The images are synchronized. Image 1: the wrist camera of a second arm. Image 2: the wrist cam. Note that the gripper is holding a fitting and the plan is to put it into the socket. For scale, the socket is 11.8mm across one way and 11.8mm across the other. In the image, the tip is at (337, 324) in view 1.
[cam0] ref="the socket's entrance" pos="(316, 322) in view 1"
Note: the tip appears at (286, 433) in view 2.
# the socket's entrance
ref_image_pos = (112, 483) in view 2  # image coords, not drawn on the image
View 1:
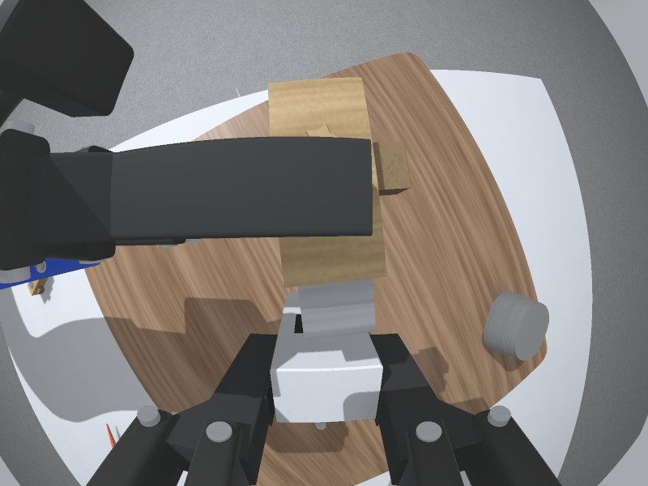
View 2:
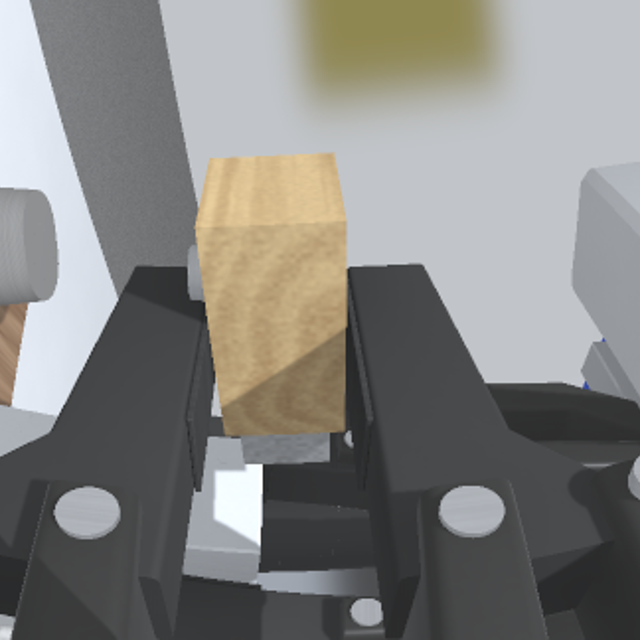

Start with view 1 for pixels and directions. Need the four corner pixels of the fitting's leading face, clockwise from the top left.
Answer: (307, 318), (361, 312), (373, 331), (306, 339)
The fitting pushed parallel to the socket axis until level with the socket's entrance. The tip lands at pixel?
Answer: (336, 376)
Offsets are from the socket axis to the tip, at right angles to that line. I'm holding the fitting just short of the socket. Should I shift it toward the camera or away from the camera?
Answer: I should shift it away from the camera.
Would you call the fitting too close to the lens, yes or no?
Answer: Yes
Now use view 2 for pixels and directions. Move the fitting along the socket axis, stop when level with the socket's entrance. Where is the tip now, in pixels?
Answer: (279, 484)
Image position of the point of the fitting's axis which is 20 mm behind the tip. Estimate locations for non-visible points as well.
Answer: (280, 330)
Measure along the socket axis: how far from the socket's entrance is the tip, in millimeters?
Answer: 11.5 mm
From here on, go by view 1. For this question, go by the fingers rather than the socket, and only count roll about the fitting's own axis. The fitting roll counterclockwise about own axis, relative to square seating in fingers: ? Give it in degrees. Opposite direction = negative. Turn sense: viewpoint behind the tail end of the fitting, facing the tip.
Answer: 0
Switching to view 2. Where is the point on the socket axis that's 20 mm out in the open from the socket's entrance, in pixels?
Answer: (103, 387)
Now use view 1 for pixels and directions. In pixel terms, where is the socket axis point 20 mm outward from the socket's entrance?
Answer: (316, 250)
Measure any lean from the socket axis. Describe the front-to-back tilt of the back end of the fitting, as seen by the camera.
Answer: Leaning away from the camera
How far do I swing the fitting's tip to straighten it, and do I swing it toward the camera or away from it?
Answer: 7°, away from the camera
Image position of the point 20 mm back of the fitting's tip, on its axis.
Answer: (325, 208)
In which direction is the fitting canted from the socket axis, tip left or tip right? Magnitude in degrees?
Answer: Right, 6°
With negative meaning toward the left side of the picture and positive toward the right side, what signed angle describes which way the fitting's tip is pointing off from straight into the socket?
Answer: +6°
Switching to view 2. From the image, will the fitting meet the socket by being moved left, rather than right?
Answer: Yes
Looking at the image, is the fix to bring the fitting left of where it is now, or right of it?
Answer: The fix is to bring it left.
